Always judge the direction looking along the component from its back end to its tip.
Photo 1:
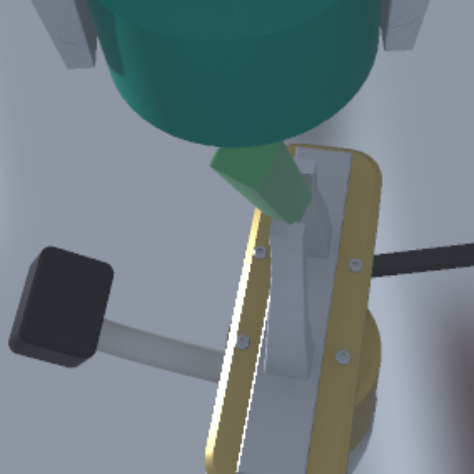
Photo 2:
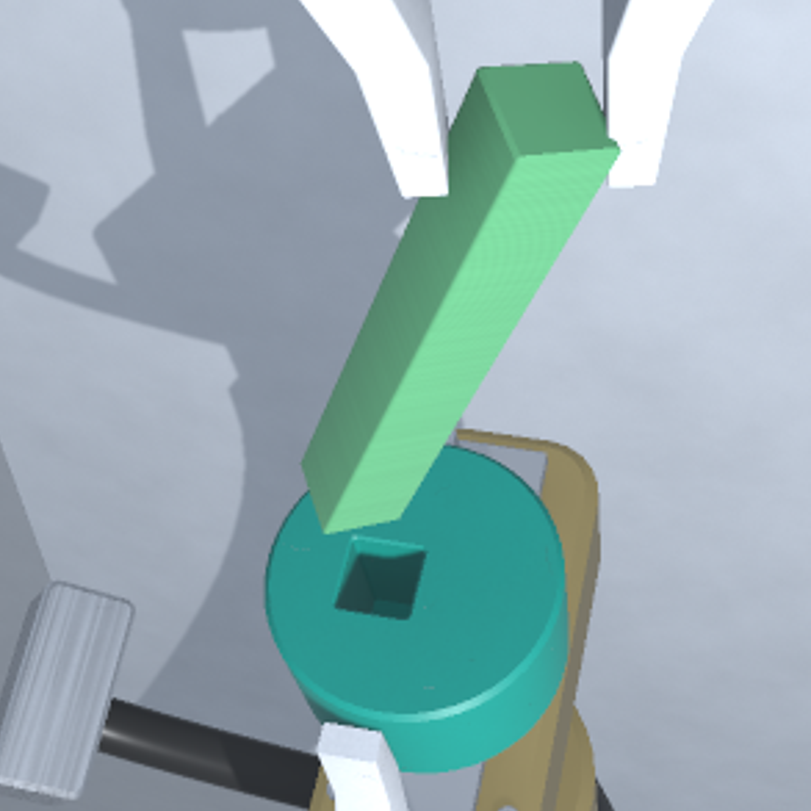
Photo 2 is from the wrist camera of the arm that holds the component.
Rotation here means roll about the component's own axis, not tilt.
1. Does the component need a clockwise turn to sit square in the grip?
Yes
